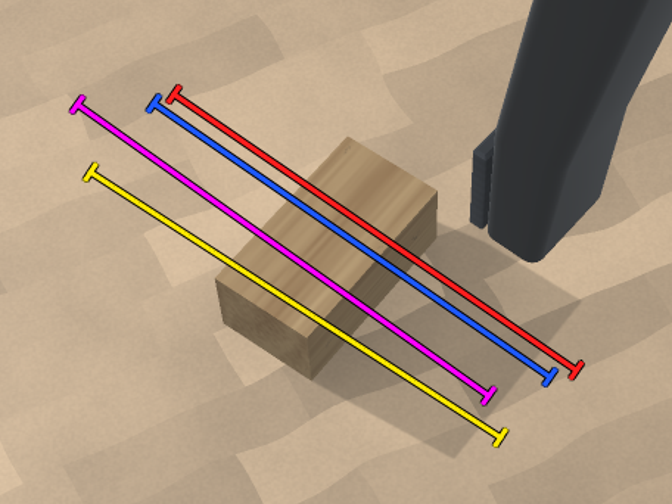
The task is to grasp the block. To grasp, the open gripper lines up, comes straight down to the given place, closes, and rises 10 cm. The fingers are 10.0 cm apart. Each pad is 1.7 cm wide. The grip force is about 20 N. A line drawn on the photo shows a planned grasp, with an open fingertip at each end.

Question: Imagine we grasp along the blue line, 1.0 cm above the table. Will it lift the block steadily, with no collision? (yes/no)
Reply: yes
